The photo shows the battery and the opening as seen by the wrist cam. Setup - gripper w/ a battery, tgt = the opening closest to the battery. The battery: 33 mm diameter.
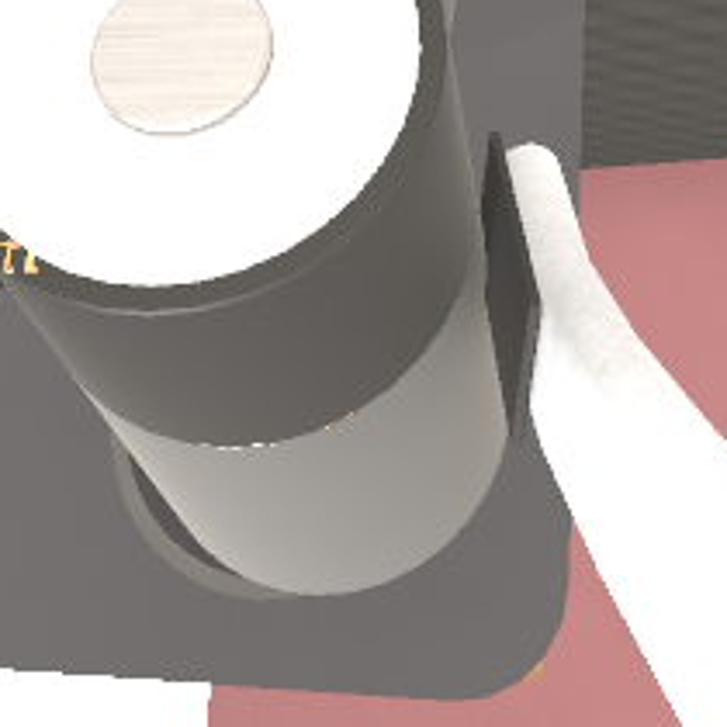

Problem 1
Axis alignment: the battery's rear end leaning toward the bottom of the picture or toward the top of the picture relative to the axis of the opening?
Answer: Up
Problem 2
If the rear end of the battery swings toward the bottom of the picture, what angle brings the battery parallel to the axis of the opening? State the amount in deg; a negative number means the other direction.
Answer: 20
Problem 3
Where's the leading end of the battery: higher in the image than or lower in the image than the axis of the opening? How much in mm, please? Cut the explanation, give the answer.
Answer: Higher, 2.5 mm
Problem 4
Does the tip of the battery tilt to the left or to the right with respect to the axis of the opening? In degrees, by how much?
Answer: Right, 10 degrees
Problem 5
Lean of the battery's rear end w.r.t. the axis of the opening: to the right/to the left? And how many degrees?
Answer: Left, 10 degrees
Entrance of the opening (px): (272, 422)
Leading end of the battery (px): (330, 400)
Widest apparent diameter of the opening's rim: 344 px
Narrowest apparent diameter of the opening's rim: 318 px
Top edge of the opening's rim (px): (275, 256)
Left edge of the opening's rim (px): (111, 422)
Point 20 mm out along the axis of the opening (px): (271, 428)
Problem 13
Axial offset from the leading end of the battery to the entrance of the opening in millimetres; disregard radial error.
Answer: Unclear when looking along the axis: about 18 to 37 mm. A side view would settle it.
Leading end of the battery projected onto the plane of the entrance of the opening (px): (323, 396)
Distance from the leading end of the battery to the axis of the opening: 6.0 mm
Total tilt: 23 degrees
